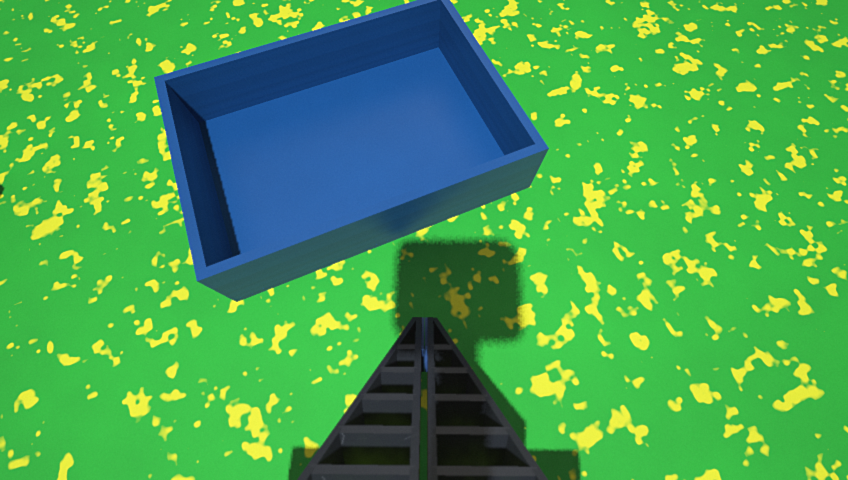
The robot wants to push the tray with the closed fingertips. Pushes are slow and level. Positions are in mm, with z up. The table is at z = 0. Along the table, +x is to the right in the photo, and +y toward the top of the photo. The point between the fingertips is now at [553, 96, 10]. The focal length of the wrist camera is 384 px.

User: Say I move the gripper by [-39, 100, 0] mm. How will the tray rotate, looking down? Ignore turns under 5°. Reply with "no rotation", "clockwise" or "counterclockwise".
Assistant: no rotation

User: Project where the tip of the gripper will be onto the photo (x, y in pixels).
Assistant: [345, 119]

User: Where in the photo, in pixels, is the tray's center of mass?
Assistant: [351, 141]

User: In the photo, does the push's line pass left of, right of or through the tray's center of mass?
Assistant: Through it

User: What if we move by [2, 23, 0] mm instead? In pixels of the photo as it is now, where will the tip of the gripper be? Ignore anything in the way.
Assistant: [430, 270]
